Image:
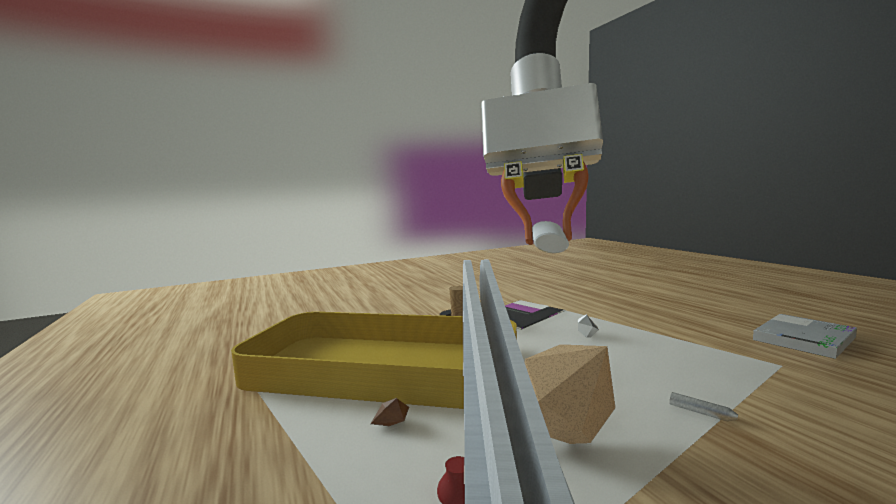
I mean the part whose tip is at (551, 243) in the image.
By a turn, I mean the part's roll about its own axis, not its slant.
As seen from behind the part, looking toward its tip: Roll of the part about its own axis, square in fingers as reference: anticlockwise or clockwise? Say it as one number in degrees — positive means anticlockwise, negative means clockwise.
12
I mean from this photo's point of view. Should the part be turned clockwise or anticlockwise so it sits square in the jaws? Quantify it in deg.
anticlockwise, 12°
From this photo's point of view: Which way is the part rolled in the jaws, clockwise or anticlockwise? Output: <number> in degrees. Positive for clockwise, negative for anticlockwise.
12
